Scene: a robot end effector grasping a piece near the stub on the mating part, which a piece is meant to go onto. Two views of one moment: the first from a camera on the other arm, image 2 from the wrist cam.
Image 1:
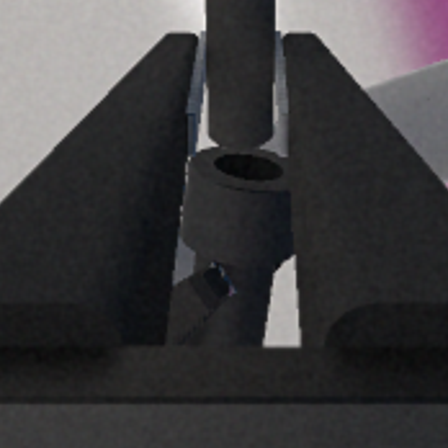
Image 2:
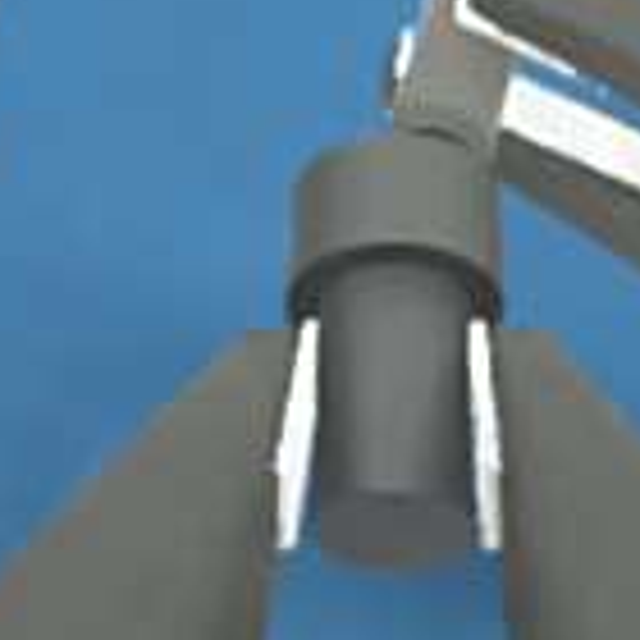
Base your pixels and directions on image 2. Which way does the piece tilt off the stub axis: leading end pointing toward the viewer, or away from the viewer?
away
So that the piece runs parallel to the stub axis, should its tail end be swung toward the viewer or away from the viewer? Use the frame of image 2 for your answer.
away
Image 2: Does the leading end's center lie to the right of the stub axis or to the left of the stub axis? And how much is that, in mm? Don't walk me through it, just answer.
2.2 mm left
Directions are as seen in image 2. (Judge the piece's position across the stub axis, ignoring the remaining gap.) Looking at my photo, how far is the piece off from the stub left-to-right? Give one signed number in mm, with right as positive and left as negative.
-2.2 mm
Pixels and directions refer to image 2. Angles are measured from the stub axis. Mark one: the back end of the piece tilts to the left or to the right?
right
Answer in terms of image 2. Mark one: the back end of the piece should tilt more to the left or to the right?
left
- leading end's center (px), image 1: (248,166)
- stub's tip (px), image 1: (240,140)
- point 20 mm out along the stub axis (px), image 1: (241,249)
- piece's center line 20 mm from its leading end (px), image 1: (231,284)
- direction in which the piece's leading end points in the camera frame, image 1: [0.14, -0.98, -0.16]
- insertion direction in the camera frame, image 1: [0.00, -0.94, -0.35]
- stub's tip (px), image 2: (434,152)
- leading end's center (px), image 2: (396,198)
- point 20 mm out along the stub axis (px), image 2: (381,330)
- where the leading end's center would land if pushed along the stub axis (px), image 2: (411,149)
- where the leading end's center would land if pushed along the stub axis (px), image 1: (248,134)
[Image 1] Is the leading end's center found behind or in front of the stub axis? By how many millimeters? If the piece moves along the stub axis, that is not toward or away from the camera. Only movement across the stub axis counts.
1.8 mm behind
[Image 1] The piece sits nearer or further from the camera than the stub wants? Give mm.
Further, 1.8 mm.
